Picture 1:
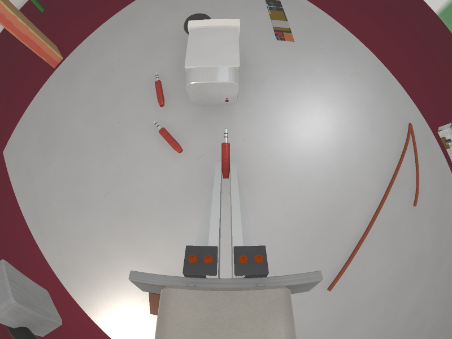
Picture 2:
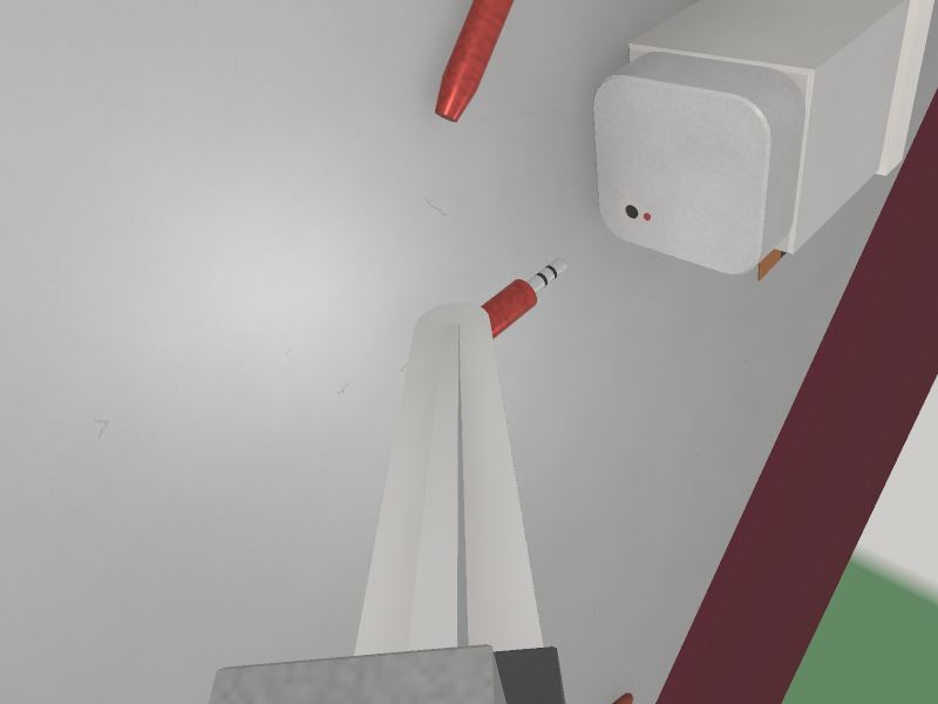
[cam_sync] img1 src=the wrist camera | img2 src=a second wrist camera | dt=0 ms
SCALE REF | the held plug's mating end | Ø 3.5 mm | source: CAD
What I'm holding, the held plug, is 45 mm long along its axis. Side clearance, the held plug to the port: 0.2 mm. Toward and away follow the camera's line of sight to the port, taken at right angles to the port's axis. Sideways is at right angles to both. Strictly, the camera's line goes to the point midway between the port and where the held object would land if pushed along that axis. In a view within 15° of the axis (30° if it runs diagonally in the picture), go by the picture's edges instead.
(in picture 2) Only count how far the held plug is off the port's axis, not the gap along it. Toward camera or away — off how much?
1 mm toward the camera.

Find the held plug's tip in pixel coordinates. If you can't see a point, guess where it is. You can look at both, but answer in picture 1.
[225, 128]

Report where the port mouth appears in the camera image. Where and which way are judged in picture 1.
[226, 100]

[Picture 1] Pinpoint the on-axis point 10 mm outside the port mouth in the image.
[226, 110]

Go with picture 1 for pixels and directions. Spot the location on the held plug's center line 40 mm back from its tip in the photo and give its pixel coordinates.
[225, 172]

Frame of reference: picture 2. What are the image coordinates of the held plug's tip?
[562, 263]

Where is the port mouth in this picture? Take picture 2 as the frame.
[631, 211]

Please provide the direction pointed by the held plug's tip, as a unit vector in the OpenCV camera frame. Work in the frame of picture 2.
[0.69, -0.55, 0.48]

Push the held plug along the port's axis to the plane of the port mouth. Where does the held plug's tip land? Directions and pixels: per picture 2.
[633, 208]

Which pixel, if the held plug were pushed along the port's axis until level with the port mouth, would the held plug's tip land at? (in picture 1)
[225, 100]
